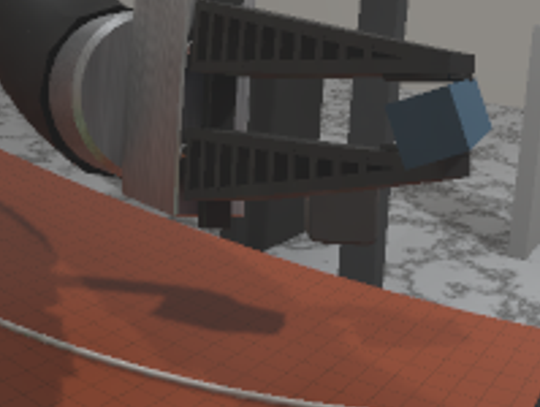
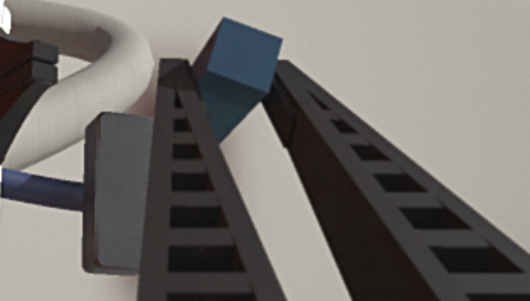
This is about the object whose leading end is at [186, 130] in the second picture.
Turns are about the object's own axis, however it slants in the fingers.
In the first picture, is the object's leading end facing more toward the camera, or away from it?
Toward
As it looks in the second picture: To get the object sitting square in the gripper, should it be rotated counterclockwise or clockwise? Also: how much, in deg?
Counterclockwise, 20°
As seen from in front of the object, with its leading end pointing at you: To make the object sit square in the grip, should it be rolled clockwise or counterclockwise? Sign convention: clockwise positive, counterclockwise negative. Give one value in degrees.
20
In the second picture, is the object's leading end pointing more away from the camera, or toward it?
Away
